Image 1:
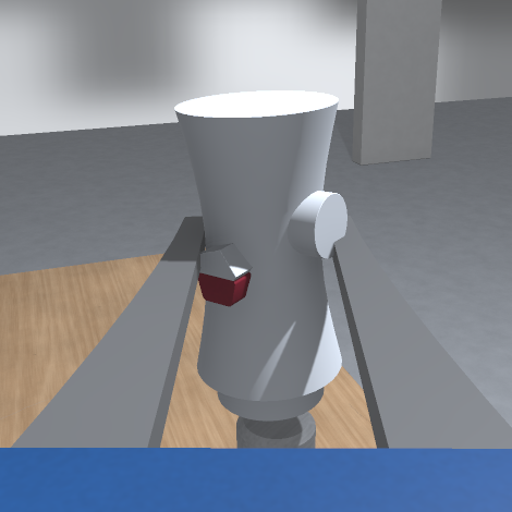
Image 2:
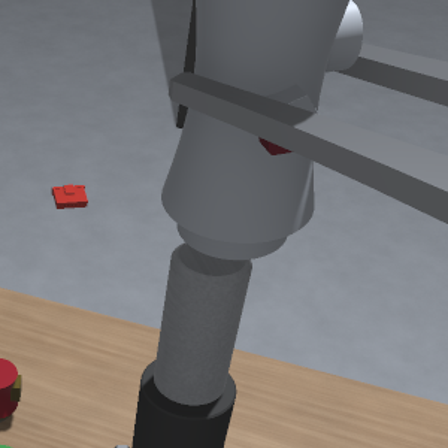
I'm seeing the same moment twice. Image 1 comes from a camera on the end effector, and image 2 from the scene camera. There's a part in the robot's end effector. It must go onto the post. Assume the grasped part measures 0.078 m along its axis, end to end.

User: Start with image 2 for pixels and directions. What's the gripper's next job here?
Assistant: Shift the part 3.6 mm to the left and 3.5 mm further from the camera. Then slide it straight on.
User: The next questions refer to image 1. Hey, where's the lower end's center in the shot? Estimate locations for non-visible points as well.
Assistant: (270, 389)
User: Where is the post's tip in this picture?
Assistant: (275, 418)
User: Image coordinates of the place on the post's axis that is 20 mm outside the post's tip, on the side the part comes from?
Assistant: (275, 356)
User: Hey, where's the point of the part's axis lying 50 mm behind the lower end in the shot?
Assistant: (261, 215)
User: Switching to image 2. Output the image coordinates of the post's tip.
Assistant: (212, 255)
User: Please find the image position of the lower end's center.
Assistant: (231, 227)
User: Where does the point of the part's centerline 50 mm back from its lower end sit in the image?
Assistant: (262, 48)
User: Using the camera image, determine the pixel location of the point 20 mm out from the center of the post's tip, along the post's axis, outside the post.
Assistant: (223, 195)
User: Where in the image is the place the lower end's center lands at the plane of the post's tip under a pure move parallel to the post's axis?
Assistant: (224, 265)
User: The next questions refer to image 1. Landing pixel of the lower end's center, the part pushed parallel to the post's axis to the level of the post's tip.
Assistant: (270, 428)
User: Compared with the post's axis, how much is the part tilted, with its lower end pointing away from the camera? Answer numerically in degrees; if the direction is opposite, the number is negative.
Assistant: 0
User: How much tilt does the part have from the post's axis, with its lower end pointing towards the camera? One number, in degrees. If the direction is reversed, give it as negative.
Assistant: 0
